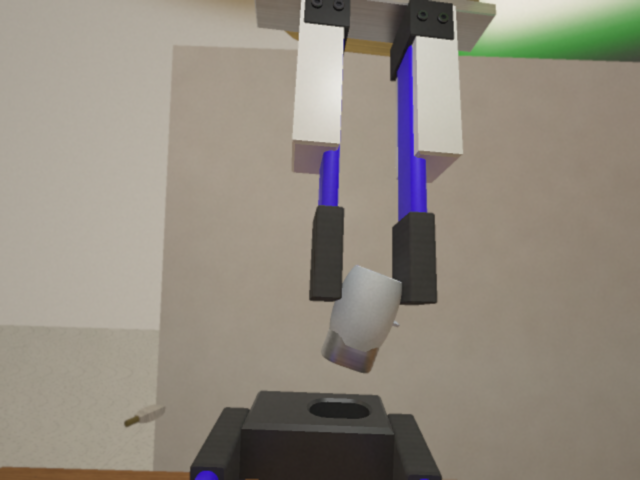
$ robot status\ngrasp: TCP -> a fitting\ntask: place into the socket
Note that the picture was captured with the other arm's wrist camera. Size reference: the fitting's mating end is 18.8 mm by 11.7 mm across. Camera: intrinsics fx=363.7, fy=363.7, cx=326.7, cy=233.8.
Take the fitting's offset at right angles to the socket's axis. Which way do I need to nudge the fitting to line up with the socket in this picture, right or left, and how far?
Left, 1.3 mm
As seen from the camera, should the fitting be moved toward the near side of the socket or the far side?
near
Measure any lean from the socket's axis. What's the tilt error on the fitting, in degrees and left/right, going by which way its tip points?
19° left
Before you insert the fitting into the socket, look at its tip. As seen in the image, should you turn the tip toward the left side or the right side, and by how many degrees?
The right side, 19 degrees
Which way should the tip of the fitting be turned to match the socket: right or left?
Right
